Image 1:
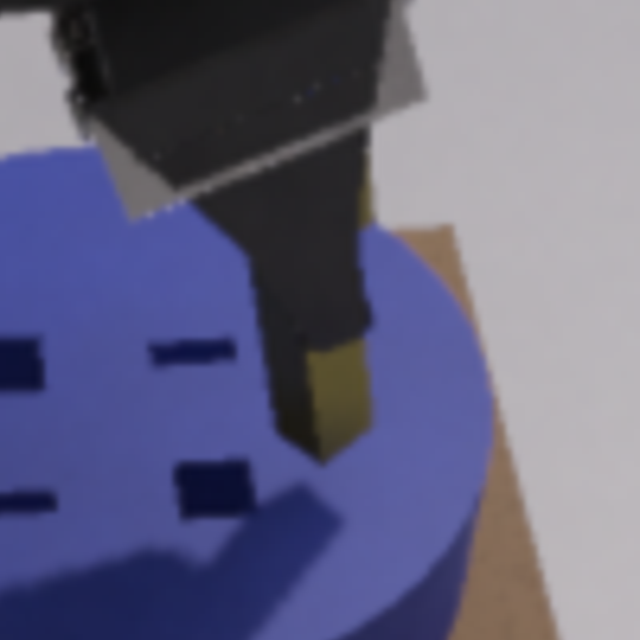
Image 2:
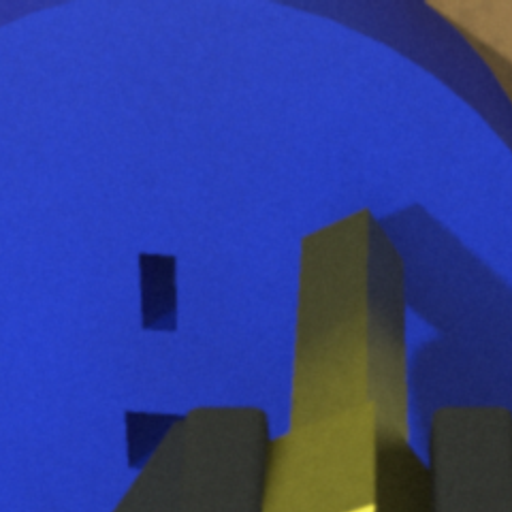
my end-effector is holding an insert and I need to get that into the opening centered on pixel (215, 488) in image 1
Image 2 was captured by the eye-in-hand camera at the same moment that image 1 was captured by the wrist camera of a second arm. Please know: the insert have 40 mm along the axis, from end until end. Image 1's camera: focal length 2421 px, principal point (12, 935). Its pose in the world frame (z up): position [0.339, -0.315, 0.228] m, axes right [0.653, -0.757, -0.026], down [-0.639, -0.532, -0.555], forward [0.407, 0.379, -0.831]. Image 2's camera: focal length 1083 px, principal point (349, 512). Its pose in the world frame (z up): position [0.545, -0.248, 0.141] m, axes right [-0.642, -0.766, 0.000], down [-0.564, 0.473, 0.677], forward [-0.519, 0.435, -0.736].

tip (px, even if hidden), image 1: (325, 433)
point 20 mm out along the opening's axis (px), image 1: (223, 351)
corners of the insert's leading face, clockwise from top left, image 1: (280, 436), (326, 400), (370, 430), (323, 466)
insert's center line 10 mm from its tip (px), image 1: (316, 365)
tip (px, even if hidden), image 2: (353, 246)
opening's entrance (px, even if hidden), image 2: (347, 308)
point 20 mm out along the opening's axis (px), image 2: (347, 414)
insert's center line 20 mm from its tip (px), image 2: (350, 386)
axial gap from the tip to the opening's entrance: 6.8 mm
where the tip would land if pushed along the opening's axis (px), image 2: (352, 214)
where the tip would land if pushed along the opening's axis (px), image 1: (320, 478)
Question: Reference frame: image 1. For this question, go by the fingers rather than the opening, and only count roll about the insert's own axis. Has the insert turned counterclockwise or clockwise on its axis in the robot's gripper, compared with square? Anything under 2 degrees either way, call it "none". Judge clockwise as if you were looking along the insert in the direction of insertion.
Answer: counterclockwise
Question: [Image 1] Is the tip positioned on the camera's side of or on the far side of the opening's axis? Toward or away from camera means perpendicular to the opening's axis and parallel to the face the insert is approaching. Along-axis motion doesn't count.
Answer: far side
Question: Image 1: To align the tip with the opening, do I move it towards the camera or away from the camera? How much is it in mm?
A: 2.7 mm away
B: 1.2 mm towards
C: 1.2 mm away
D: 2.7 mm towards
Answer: D
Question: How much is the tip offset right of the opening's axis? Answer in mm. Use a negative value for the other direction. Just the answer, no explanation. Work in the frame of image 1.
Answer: 11.3
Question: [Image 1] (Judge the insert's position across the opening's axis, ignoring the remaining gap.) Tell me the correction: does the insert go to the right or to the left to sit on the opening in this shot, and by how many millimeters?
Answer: To the left, 11.3 millimeters
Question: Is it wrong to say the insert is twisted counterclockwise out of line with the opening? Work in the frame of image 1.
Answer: No
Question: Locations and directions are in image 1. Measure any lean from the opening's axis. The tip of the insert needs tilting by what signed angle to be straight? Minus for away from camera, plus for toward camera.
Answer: +2°
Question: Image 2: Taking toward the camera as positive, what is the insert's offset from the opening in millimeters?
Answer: 11.7 mm
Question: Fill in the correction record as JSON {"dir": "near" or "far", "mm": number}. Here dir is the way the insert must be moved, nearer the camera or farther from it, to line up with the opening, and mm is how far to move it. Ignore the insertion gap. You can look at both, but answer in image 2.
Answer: {"dir": "far", "mm": 11.7}
